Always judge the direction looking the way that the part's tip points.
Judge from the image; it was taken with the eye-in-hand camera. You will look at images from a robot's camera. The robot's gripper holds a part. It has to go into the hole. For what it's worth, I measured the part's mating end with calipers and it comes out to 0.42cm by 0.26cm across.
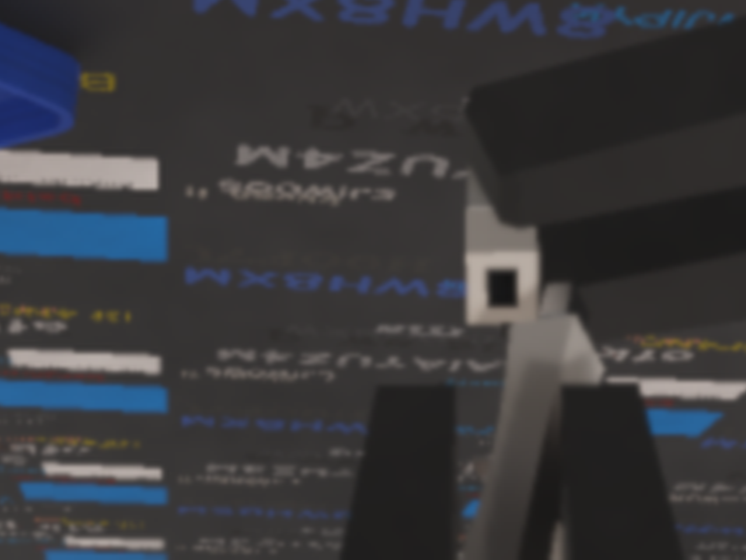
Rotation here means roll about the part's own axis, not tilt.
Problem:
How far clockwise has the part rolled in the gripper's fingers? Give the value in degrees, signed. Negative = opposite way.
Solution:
-23
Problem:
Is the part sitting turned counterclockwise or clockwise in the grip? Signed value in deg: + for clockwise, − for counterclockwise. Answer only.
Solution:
-23
